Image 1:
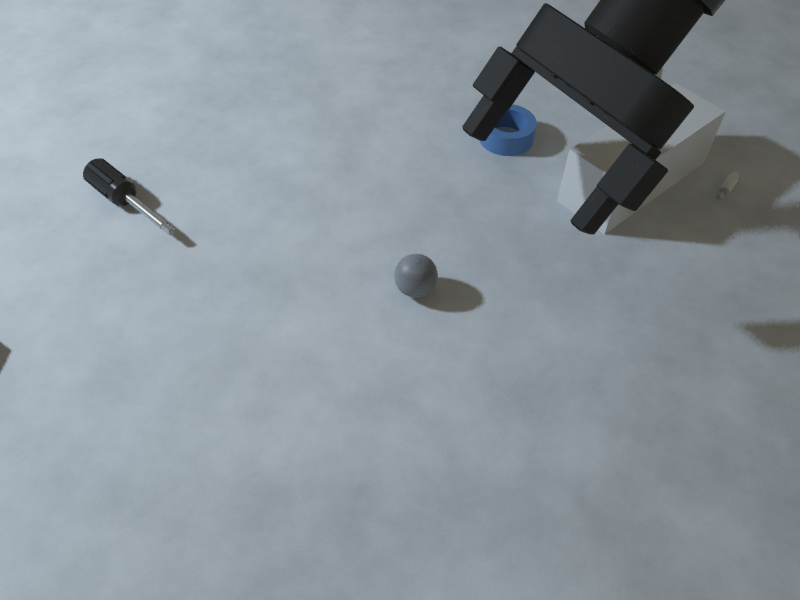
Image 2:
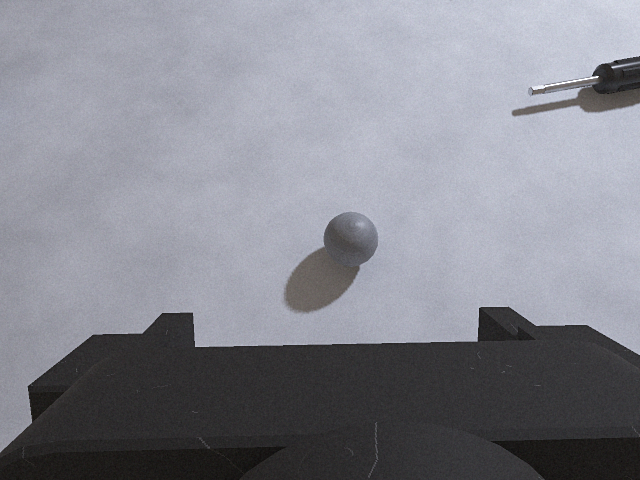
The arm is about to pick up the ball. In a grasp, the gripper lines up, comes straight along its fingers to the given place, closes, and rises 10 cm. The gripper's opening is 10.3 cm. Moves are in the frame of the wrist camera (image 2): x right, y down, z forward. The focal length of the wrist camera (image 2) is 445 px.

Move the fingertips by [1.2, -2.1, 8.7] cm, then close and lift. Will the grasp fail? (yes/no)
yes

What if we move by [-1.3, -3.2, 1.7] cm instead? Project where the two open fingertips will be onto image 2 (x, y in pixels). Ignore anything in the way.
[175, 248] and [430, 244]

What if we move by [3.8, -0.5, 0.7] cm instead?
[300, 319] and [568, 314]

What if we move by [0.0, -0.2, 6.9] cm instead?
[232, 303] and [430, 299]
